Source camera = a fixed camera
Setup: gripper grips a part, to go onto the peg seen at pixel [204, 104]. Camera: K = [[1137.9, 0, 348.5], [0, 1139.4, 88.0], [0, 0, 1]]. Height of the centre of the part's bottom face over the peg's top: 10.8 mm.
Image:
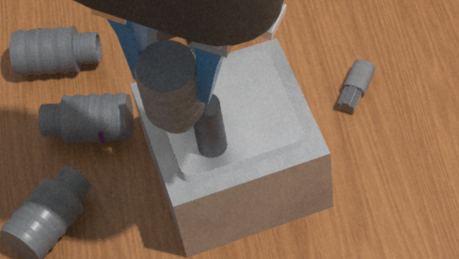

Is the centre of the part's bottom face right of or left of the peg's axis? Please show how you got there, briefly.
Leading end at (177, 116), peg at (204, 104)
Gap along the axis ≈ 10.8 mm
Pushed straight on, it lands at (180, 127)
Its miss has a component of 28.3 px left
Scale that way ≈ 1.84 px/mm
Offset = 28.3 / 1.84 = 15.4 mm
So: Left

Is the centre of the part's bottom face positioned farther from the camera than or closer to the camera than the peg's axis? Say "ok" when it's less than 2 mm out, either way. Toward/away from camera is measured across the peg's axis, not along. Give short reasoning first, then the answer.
Leading end at (177, 116), peg at (204, 104)
Gap along the axis ≈ 10.8 mm
Pushed straight on, it lands at (180, 127)
Its miss has a component of 17.3 px closer to the camera
Scale that way ≈ 1.46 px/mm
Offset = 17.3 / 1.46 = 11.8 mm
So: Closer

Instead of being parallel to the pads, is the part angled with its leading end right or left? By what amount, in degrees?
0°

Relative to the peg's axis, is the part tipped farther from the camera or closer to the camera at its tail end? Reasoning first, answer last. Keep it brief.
Leading end at (177, 116)
50 mm back along its center line: (167, 71)
If it were straight, that would be at (163, 58)
The difference has a component of 13.1 px closer to the camera
At about 1.55 px/mm, that's 13.1 / 1.55 = 8.5 mm
Its tail end leans asin(8.5 / 50) = 10° that way, so its leading end points farther from the camera
So: Closer
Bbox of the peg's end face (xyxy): [188, 92, 219, 117]
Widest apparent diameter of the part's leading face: 40 px
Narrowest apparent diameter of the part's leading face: 35 px
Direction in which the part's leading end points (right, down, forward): [-0.03, 0.46, 0.89]
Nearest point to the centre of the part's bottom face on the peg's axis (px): (201, 92)
